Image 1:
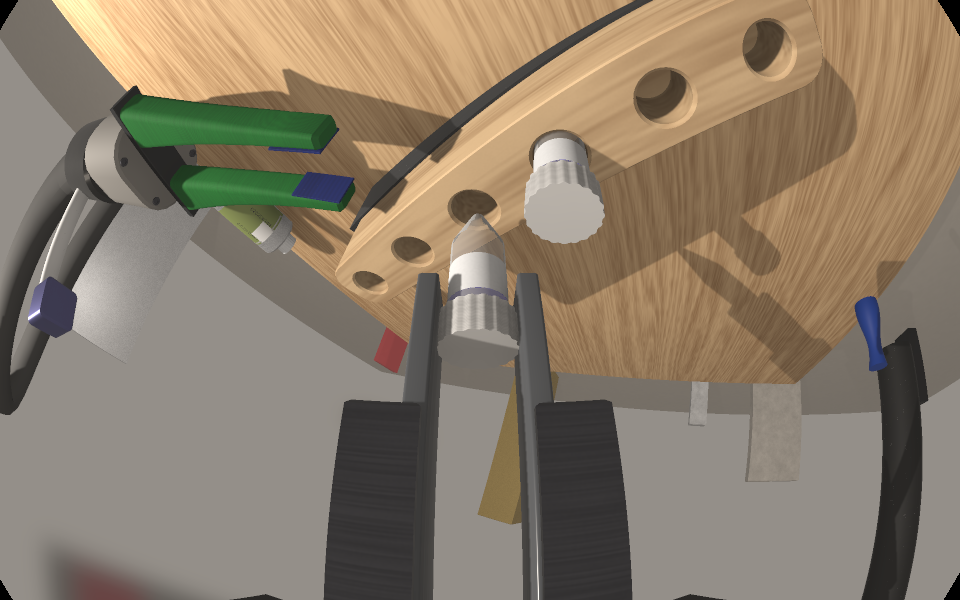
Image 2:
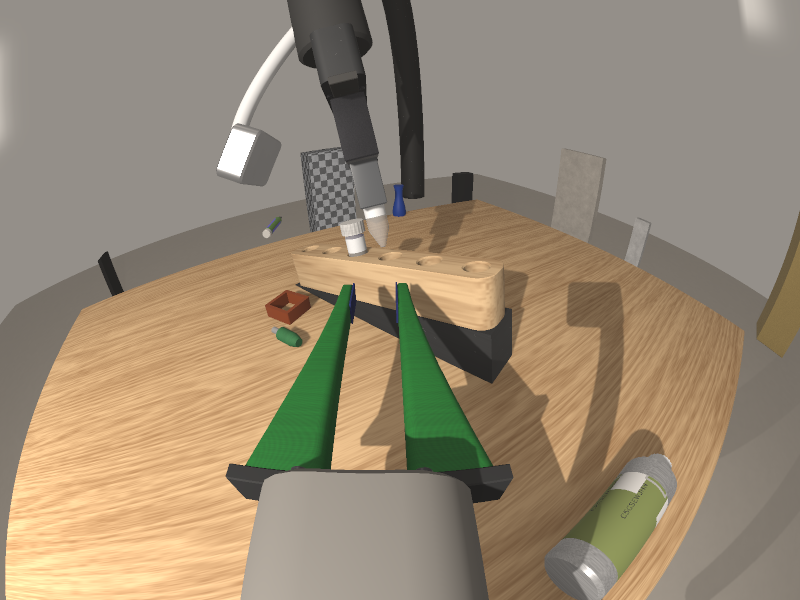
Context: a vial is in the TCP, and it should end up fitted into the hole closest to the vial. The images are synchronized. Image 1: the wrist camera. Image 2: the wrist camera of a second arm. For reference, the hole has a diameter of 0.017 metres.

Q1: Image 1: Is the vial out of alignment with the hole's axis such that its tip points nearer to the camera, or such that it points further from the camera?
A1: Further

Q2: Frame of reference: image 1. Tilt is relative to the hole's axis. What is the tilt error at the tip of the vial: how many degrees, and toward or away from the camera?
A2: 4° away from the camera

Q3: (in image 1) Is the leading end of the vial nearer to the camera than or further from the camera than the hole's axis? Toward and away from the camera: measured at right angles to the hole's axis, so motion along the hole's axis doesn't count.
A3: Nearer

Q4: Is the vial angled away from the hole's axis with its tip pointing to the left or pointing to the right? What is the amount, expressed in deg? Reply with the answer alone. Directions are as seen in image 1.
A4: 7 degrees left

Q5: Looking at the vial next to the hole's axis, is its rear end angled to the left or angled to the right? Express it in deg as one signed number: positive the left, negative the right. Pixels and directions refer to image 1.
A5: -7
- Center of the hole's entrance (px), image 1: (474, 210)
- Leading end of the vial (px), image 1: (477, 218)
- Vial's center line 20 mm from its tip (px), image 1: (477, 261)
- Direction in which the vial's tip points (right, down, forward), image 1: [0.00, -0.80, 0.60]
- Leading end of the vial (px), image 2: (383, 246)
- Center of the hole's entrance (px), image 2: (390, 256)
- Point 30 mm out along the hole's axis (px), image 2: (383, 218)
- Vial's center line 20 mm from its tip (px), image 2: (377, 221)
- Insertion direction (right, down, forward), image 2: [0.16, 0.88, 0.44]
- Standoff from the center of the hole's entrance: 8 mm
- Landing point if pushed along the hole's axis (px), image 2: (385, 256)
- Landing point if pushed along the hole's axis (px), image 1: (481, 203)

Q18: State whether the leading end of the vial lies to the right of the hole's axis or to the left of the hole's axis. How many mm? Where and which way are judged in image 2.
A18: 4 mm left

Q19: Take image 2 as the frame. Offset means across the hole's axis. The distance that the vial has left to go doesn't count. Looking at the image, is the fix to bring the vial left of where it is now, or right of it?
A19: The fix is to bring it right.

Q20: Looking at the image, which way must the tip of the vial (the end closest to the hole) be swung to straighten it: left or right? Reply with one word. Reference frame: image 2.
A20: left

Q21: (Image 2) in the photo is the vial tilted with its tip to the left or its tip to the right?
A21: right

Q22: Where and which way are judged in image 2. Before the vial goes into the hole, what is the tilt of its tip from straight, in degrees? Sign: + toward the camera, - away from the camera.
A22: +8°

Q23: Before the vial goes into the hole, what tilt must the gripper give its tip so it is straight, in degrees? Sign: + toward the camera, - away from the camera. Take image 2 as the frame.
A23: -8°
